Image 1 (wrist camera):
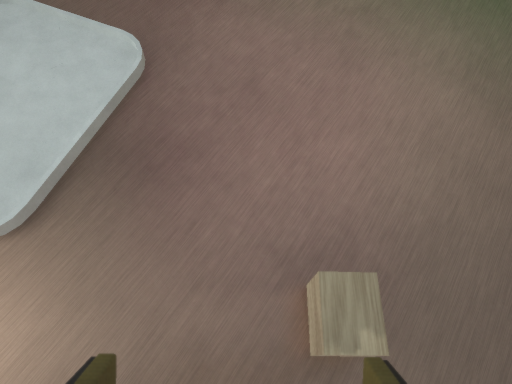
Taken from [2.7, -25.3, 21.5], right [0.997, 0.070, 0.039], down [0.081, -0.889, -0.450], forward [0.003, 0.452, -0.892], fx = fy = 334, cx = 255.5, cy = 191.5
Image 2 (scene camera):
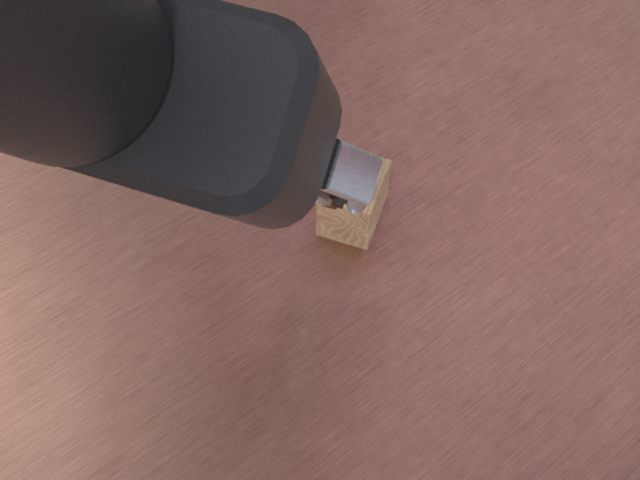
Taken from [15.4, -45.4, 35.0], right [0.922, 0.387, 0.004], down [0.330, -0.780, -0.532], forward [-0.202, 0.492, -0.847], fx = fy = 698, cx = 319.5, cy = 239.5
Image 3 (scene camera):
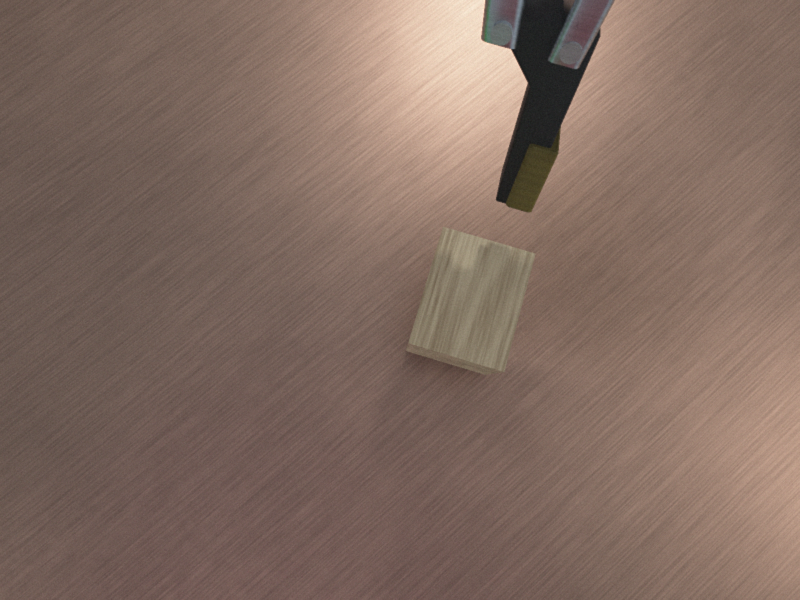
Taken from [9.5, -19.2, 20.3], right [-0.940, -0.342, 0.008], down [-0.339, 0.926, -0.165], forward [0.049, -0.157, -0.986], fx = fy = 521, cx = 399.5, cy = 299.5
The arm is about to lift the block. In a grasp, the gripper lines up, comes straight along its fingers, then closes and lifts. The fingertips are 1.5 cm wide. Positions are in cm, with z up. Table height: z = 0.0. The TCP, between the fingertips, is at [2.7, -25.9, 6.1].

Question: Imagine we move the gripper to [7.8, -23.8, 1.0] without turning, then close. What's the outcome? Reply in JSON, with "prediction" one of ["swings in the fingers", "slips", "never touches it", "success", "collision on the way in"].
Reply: {"prediction": "success"}

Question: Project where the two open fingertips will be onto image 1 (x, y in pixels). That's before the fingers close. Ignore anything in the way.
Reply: [246, 335] and [419, 338]
